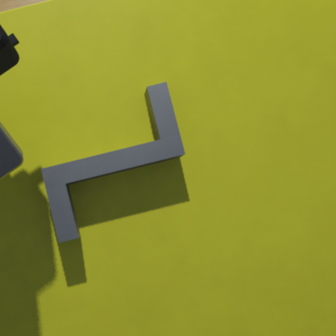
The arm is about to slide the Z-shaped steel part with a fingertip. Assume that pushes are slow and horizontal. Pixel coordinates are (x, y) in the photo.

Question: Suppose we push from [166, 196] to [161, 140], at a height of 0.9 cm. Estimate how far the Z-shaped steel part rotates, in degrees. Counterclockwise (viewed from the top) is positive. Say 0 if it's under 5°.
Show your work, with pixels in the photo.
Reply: In the photo, it goes mostly up.
The center of mass is at [112, 162].
The push's line passes right of the center of mass.
Pushing up, right of the center of mass, turns it counterclockwise.
Answer: 19
